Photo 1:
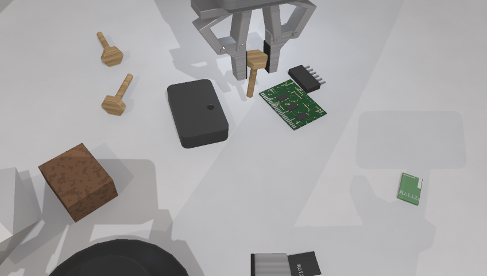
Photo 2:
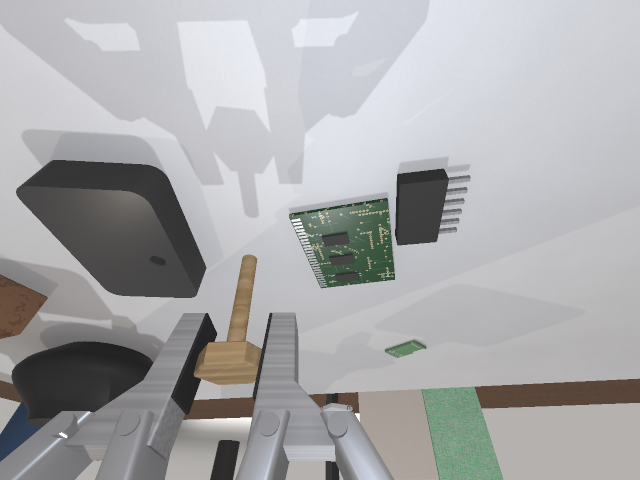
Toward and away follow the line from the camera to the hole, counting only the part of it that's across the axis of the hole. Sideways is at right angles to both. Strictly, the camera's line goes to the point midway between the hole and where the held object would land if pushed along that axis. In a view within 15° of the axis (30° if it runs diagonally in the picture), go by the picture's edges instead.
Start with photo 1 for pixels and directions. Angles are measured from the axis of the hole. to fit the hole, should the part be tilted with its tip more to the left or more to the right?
right
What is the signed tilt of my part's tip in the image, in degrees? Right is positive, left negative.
-3.2°
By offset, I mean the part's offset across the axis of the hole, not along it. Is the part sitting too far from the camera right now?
Yes
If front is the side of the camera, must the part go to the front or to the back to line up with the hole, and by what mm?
To the front, 16 mm.
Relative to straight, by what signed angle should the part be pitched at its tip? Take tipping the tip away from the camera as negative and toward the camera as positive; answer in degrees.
-2.3°
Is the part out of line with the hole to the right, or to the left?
right
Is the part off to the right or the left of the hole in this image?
The right
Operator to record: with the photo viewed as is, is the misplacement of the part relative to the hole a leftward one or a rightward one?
Rightward
